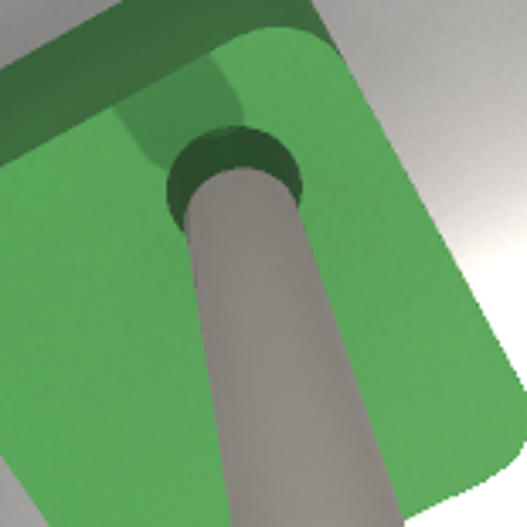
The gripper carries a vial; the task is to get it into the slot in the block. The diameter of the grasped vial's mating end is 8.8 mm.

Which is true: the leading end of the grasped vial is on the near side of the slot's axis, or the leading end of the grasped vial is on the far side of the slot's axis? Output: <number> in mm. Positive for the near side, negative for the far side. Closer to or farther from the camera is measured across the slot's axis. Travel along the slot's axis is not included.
0.0

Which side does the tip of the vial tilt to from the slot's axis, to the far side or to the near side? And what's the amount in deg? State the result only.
Near side, 0.1°
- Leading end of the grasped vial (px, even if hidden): [240, 216]
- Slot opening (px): [234, 190]
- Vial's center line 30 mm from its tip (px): [288, 411]
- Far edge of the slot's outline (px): [249, 250]
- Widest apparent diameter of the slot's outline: 136 px
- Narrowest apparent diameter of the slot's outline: 126 px
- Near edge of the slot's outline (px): [218, 128]
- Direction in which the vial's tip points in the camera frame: [-0.02, -0.32, 0.95]
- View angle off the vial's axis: 23.3°

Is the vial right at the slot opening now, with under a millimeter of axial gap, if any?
No
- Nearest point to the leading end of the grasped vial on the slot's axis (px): [240, 216]
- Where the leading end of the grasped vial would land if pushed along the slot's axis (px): [234, 190]
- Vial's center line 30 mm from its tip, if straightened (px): [288, 410]
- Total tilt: 0.1°
